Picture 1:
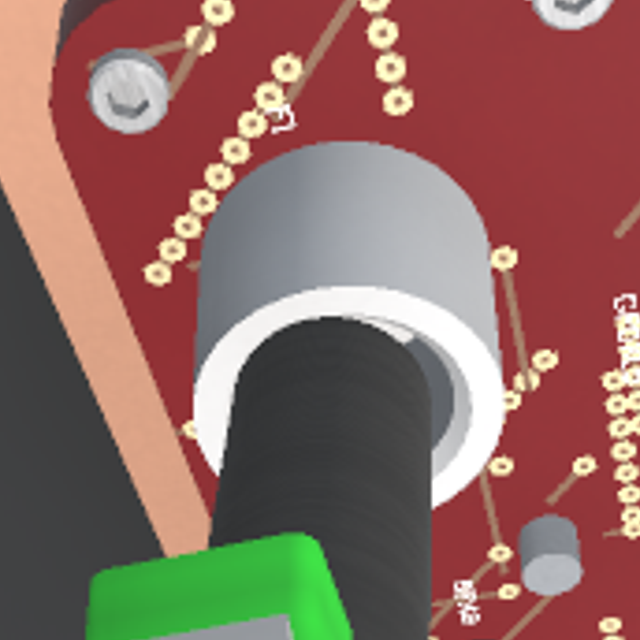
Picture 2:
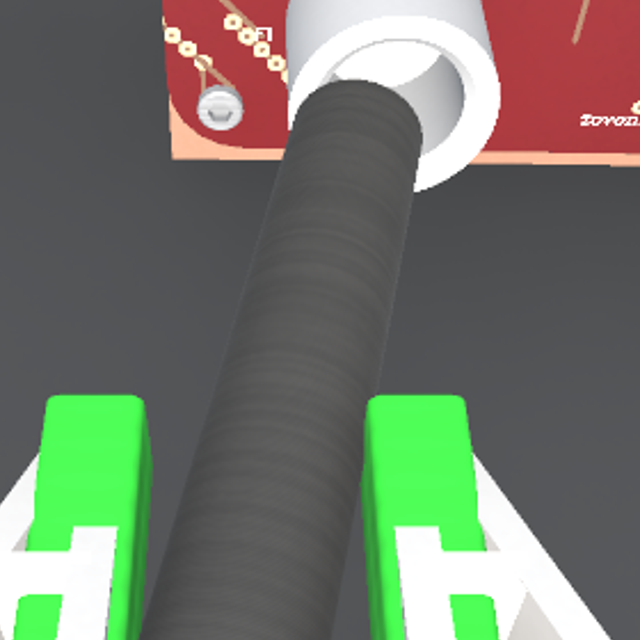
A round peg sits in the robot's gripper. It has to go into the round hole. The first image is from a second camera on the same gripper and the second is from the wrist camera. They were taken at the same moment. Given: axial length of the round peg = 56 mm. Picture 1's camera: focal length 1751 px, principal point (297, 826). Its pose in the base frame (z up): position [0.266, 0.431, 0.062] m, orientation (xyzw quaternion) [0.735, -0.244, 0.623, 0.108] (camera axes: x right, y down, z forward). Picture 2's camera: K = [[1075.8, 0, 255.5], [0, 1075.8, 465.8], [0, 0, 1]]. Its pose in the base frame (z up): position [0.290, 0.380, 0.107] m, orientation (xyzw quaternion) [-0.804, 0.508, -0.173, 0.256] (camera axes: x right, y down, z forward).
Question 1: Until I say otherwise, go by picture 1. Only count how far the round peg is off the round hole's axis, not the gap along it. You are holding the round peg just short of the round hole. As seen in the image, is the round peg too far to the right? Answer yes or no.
No
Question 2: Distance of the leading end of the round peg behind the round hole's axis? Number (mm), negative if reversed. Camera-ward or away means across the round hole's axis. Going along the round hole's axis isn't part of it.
-3.3
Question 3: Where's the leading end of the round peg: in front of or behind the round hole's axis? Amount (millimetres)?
in front, 3.3 mm
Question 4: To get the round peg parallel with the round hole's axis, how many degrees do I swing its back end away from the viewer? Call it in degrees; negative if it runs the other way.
11
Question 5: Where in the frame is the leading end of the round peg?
(331, 409)
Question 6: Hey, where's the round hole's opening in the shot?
(348, 416)
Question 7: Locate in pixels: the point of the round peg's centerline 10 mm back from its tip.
(323, 502)
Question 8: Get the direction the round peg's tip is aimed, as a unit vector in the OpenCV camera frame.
[0.06, -0.68, 0.73]
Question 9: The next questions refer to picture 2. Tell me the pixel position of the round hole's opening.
(393, 112)
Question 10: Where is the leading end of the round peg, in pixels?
(356, 136)
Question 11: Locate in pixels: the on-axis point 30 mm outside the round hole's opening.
(423, 363)
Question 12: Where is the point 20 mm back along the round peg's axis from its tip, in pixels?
(318, 295)
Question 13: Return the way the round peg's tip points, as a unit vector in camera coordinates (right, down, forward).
[0.20, -0.80, 0.57]
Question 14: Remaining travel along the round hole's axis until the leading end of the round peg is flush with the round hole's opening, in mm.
3.2 mm
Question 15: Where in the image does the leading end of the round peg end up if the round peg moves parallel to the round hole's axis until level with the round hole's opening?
(354, 114)
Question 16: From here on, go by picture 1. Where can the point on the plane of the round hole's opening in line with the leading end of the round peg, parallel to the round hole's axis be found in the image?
(331, 373)
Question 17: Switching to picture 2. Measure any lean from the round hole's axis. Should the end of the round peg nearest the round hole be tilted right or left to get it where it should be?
left
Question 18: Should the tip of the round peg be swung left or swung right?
It should be swung left.
